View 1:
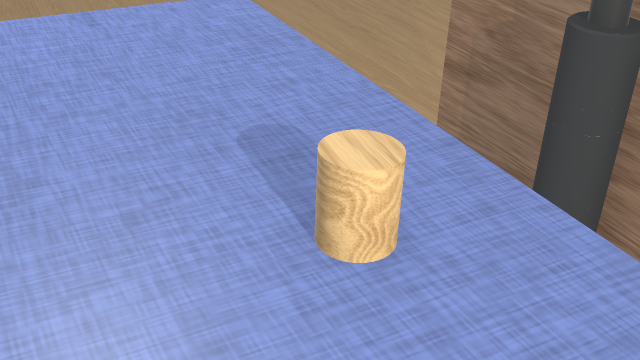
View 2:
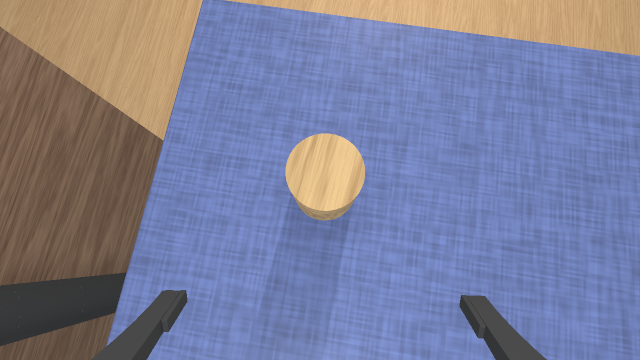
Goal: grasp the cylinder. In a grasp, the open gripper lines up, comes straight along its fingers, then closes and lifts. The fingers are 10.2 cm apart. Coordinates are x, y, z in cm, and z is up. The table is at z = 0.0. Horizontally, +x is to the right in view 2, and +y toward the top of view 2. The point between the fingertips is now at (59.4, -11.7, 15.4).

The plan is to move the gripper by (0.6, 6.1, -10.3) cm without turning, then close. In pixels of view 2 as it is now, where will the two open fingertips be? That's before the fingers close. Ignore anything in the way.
(260, 188) and (401, 190)

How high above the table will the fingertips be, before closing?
5.1 cm

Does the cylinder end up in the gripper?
Yes

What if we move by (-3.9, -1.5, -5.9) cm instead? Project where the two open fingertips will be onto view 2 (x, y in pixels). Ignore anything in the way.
(157, 310) and (345, 313)

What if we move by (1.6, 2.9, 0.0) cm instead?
(235, 217) and (494, 221)
